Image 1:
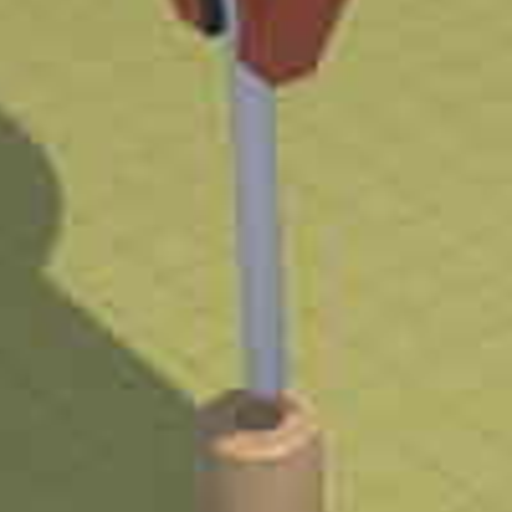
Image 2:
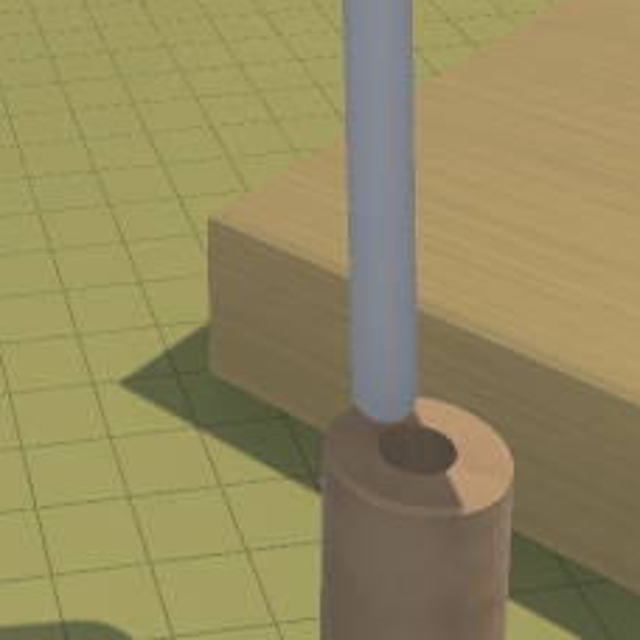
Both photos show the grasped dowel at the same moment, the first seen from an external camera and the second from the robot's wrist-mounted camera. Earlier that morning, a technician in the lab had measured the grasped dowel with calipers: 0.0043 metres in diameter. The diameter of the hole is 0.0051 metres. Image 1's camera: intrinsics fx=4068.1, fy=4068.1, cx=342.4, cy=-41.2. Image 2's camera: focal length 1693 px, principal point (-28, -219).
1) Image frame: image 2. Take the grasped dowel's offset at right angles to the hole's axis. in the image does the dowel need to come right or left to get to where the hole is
right
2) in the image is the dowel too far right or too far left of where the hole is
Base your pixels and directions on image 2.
too far left
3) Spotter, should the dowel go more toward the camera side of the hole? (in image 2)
Yes
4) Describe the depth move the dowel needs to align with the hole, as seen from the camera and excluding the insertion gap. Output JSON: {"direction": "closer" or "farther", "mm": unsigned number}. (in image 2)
{"direction": "closer", "mm": 1.6}
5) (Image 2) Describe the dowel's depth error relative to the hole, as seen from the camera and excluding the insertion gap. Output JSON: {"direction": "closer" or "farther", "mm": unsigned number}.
{"direction": "farther", "mm": 1.6}
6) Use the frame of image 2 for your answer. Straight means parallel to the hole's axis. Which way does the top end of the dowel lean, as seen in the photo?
Left
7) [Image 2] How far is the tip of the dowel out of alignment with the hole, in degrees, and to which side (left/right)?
2 degrees, right
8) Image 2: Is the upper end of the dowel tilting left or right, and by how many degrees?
Left, 2 degrees
